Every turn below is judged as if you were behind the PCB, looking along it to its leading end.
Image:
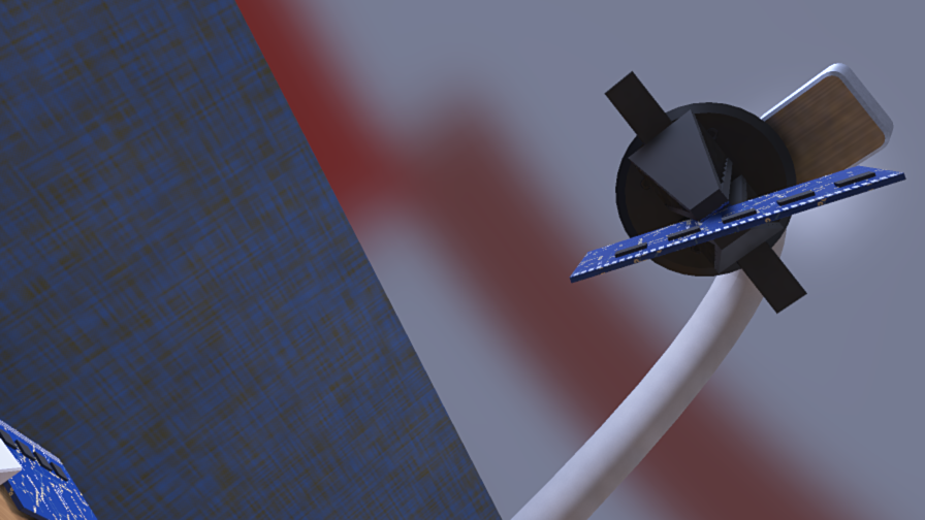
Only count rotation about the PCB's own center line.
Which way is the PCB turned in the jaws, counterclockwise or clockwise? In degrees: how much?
Counterclockwise, 19°
